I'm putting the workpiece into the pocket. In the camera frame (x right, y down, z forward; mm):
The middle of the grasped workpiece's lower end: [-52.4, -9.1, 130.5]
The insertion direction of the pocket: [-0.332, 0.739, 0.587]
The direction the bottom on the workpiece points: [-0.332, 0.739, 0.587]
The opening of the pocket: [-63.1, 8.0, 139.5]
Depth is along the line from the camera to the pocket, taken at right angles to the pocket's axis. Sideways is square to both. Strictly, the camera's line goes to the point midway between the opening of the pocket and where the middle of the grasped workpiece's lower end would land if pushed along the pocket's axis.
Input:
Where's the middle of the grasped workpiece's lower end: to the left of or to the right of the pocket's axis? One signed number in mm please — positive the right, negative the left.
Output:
5
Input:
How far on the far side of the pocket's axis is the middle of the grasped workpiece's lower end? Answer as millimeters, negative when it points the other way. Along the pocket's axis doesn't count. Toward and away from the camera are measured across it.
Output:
3
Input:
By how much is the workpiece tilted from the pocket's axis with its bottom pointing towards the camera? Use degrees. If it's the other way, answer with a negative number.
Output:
0.0
